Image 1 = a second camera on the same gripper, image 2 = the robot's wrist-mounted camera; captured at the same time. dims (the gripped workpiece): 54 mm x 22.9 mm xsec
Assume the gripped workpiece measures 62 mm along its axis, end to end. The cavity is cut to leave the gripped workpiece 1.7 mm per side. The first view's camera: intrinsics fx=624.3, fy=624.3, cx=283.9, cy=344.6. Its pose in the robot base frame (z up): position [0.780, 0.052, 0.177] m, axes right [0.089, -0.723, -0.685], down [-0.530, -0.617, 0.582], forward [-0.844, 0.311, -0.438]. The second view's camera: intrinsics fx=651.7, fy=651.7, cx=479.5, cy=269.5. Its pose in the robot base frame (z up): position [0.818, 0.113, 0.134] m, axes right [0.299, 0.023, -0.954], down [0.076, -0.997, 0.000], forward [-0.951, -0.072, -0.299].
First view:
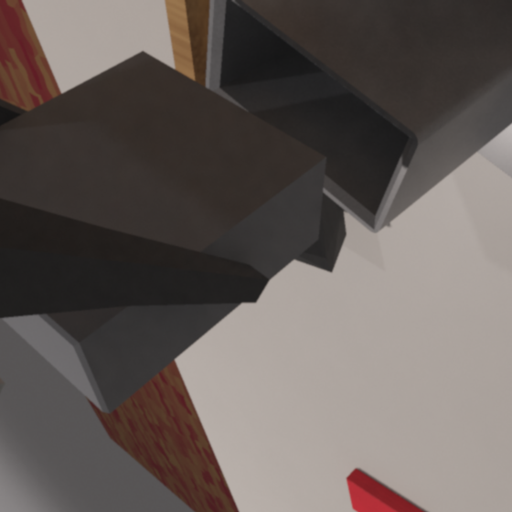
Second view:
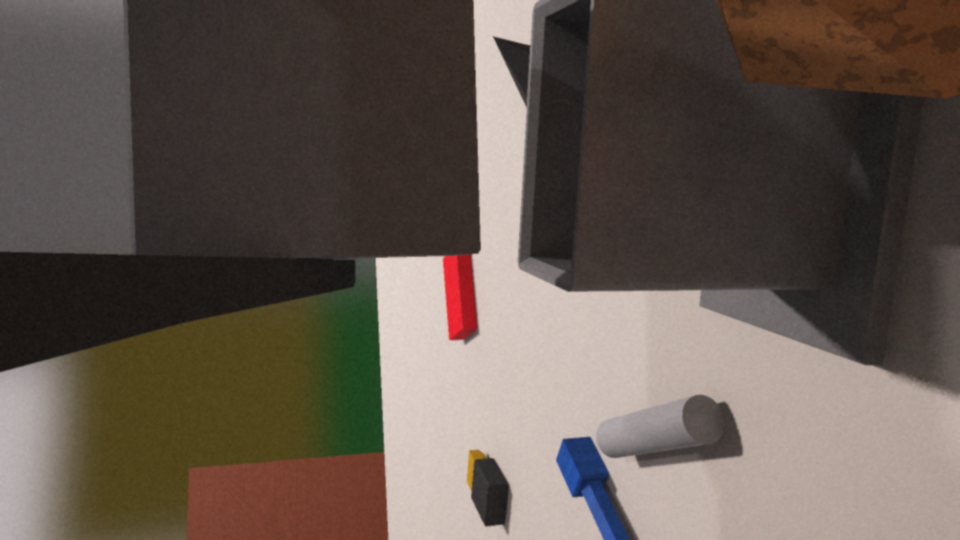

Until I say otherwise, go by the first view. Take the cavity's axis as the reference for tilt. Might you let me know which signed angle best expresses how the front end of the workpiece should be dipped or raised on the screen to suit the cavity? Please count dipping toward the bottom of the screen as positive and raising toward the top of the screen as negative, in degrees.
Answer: +2°

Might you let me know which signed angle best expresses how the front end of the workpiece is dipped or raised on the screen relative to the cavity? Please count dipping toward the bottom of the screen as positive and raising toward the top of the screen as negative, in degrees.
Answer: -2°

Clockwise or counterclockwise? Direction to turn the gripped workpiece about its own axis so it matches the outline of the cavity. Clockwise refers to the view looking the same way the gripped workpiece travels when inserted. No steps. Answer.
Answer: clockwise

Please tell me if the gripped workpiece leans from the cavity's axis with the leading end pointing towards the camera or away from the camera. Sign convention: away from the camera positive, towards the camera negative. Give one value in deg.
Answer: 1

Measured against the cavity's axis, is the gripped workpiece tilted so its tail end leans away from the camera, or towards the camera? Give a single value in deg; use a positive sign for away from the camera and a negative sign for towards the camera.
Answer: -1

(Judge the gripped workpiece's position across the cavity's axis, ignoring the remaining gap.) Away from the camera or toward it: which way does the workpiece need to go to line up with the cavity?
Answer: away

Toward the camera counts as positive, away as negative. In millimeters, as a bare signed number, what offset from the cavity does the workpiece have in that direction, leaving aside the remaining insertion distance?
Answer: 1
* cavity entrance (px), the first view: (297, 112)
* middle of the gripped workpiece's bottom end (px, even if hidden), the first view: (232, 143)
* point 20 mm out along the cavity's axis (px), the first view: (238, 149)
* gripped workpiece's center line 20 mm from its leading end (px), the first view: (167, 186)
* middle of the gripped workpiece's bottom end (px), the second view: (462, 127)
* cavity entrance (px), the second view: (551, 138)
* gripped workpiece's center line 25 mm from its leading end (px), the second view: (342, 123)
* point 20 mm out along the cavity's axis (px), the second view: (465, 133)
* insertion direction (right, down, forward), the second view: [0.95, 0.00, 0.30]
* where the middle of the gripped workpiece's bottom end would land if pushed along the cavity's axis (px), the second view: (554, 133)
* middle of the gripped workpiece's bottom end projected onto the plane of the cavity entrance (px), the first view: (295, 104)

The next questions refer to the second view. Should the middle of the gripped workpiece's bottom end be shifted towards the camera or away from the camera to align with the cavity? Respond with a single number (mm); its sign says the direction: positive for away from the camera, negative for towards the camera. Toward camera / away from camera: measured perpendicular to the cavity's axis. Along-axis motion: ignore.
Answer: 2

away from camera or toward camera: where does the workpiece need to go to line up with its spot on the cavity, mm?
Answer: away from camera, 2 mm
